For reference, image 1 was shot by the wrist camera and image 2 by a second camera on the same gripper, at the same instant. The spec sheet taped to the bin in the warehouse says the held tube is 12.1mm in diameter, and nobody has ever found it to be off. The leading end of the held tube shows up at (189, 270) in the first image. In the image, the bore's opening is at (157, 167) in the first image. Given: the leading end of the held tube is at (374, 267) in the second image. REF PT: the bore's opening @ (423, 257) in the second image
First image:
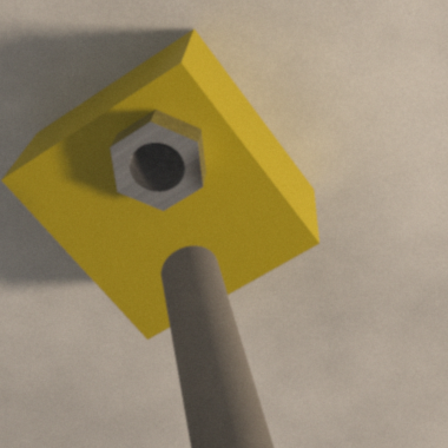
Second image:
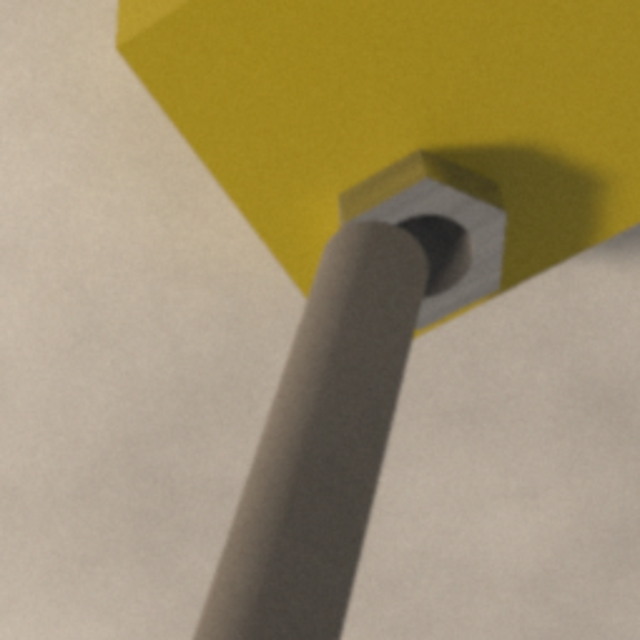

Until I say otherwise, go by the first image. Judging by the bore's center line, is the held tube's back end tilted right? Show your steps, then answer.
Tip at (189, 270)
30 mm back along its center line: (215, 378)
If it were straight, that would be at (168, 381)
The difference has a component of 44.8 px right
At about 5.84 px/mm, that's 44.8 / 5.84 = 7.7 mm
Its back end leans asin(7.7 / 30) = 15° that way, so its tip points left
Final answer: yes
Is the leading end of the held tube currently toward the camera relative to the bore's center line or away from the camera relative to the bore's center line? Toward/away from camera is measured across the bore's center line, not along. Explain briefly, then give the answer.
The first image: tip at (189, 270), bore at (157, 167)
The second image: tip at (374, 267), bore at (423, 257)
Let g be the gap along the axis, d the offset away from the first image's camera, and s the offset to the right in the first image
s ≈ 12.7 mm
In the first image it looks 18.3 mm out along the axis: 0.51 g + 0.86 d - 0.07 s = 18.3
In the second image it looks -0.3 mm out along the axis: 0.58 g - 0.69 d - 0.43 s = -0.3
Solving: g = 20.8 mm, d = 10.0 mm
Final answer: away
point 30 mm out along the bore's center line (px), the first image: (131, 243)
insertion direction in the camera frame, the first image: [0.01, -0.34, 0.94]
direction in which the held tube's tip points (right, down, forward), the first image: [-0.26, -0.33, 0.91]
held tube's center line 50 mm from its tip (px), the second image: (284, 580)
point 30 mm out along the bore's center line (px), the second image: (457, 407)
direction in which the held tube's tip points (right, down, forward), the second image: [0.26, -0.67, 0.69]
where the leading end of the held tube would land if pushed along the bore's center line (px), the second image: (356, 169)
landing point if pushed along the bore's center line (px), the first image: (200, 215)
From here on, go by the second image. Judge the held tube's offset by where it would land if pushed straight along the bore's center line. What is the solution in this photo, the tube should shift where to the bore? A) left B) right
B
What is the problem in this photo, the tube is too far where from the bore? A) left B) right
A
